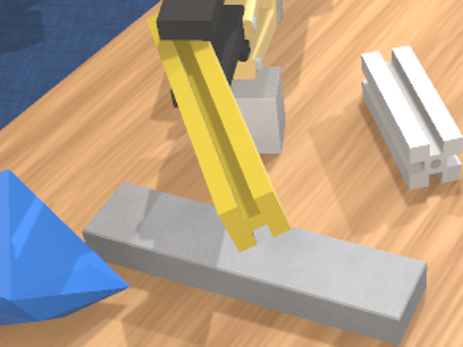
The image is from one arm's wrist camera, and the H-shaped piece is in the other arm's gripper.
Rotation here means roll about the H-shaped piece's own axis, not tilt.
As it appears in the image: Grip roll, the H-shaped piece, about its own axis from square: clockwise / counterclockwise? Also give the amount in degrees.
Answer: 14° counterclockwise

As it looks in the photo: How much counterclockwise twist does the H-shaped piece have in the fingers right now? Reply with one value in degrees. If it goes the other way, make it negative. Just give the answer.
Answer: 14

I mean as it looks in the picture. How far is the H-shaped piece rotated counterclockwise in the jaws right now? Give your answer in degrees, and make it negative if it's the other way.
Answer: 14
